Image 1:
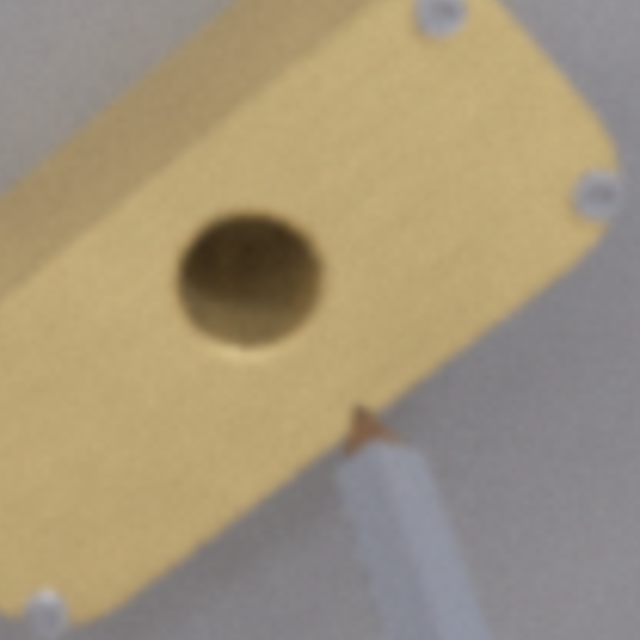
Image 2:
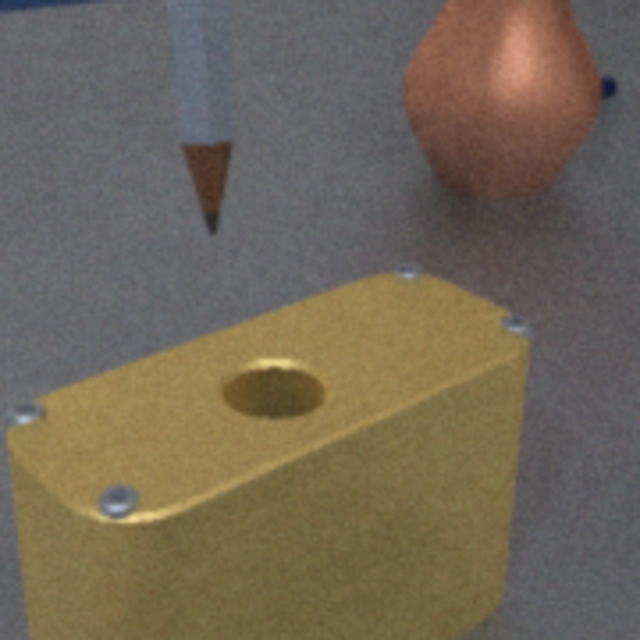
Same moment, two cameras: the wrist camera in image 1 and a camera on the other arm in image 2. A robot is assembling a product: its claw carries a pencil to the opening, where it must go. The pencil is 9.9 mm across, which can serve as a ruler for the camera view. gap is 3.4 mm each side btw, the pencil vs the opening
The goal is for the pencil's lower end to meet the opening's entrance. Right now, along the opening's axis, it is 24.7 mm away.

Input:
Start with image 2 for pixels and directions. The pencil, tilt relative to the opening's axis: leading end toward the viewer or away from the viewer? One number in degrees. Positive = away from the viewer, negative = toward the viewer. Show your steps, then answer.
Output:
Leading end at [213, 233]
30 mm back along its center line: [200, 43]
If it were straight, that would be at [208, 47]
The difference has a component of 6.6 px away from the viewer
At about 1.73 px/mm, that's 6.6 / 1.73 = 3.8 mm
Its back end leans asin(3.8 / 30) = 7° that way, so its leading end points toward the viewer
Final answer: -7
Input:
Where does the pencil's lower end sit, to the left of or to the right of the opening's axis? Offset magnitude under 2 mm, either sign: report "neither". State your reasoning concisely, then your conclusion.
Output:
Leading end at [213, 233], opening at [275, 387]
Gap along the axis ≈ 24.7 mm
Pushed straight in, it lands at [216, 368]
Its miss has a component of 58.2 px to the left
Scale that way ≈ 6.06 px/mm
Offset = 58.2 / 6.06 = 9.6 mm
Final answer: Left
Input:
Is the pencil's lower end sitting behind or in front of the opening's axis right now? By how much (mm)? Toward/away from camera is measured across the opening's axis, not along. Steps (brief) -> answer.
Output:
Image 2: leading end at [213, 233], opening at [275, 387]
Image 1: leading end at [358, 408], opening at [249, 285]
Let g be the gap along the axis, d the offset away from image 2's camera, and s the offset to the right in image 2
s ≈ -9.6 mm
In image 2 it looks 24.3 mm out along the axis: 0.85 g + 0.52 d + 0.02 s = 24.3
In image 1 it looks 14.8 mm out along the axis: 0.31 g + 0.94 d - 0.11 s = 14.8
Solving: g = 24.9 mm, d = 6.4 mm
Final answer: Behind, 6.4 mm
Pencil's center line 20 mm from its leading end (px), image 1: [390, 505]
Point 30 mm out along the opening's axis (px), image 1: [266, 373]
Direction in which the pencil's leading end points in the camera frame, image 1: [0.07, -0.40, 0.91]
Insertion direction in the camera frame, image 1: [0.13, -0.29, 0.95]
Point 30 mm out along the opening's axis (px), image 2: [275, 217]
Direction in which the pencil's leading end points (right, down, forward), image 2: [0.05, 0.95, 0.30]
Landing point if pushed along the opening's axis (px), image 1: [336, 332]
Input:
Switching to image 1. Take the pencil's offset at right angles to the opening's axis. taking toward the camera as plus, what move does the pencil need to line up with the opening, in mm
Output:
+8.0 mm
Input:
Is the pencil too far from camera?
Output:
Yes
